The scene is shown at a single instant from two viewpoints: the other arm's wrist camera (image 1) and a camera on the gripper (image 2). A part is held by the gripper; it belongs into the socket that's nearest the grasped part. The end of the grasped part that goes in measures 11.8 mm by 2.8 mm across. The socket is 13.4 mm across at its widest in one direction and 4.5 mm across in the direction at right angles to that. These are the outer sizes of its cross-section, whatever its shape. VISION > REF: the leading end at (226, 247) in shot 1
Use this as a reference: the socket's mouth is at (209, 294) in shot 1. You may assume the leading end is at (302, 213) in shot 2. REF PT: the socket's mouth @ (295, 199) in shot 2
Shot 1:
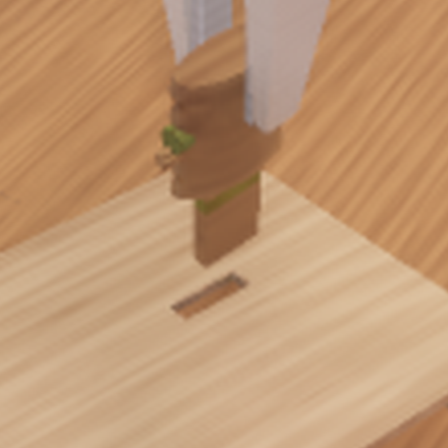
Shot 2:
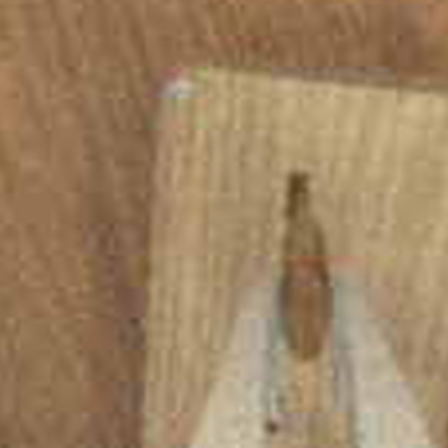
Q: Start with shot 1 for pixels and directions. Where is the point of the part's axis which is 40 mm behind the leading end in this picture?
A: (231, 51)
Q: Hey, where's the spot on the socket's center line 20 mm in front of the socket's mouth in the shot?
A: (202, 195)
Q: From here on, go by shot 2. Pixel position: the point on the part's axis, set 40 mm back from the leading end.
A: (305, 320)
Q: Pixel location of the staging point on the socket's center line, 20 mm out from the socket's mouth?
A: (281, 239)
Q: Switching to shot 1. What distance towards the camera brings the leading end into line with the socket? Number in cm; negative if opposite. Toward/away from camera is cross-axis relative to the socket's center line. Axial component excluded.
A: -0.11
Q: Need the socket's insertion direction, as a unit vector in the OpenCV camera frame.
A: [0.02, 0.78, 0.62]
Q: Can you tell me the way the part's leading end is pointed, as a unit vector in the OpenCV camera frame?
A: [-0.05, 0.68, 0.73]
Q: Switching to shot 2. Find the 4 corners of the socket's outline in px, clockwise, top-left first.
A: (288, 172), (308, 174), (302, 225), (283, 223)
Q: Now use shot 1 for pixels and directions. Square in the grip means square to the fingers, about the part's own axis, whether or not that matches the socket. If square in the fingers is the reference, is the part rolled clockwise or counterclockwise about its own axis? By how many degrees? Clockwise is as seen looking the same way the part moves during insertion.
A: 0 degrees
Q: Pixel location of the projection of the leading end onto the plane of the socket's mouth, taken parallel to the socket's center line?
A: (229, 297)
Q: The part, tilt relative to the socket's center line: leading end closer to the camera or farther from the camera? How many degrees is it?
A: farther, 9 degrees
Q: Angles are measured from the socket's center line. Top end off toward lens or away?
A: toward
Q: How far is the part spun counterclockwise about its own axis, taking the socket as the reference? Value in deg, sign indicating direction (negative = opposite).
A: 5
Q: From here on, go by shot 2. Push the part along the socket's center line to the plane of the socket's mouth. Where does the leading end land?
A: (308, 193)
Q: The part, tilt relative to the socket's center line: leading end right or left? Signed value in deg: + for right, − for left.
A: -9
